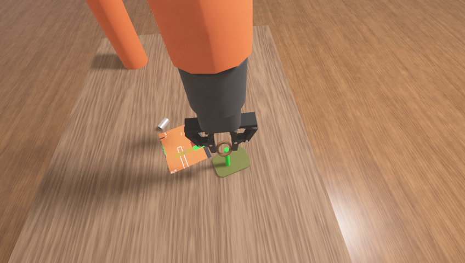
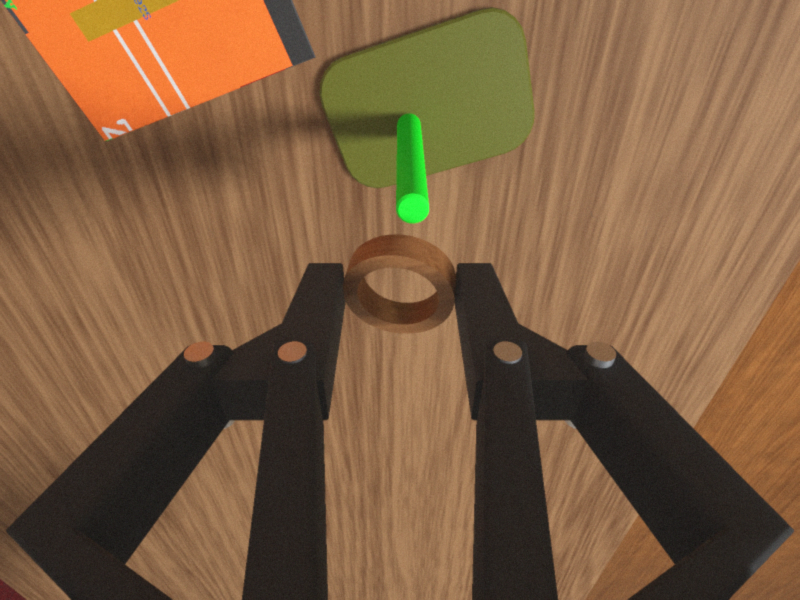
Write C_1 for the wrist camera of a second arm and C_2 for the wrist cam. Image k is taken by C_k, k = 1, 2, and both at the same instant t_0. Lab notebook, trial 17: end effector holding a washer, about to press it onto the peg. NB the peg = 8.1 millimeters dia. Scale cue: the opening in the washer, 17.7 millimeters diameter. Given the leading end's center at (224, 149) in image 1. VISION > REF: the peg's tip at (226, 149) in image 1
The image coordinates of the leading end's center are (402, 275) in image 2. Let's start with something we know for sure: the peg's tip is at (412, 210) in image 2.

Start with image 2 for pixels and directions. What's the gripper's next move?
Tilt the washer's rear end 8 deg right and 8 deg towards the camera, pivoting on its leading end. Move the washer 7.5 mm towards the camera. Then push it straight on.
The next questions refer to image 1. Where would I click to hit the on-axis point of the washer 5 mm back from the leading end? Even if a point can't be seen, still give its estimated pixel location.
(223, 148)
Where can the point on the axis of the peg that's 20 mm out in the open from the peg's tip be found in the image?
(225, 143)
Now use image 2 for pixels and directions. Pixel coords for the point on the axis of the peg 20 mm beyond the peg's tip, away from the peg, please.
(414, 255)
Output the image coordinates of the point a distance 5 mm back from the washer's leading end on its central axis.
(399, 291)
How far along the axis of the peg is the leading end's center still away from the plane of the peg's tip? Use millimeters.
16.9 mm
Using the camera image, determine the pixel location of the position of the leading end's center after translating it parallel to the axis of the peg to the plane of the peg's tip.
(401, 237)
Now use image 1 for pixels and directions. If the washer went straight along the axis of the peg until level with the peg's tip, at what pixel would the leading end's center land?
(225, 153)
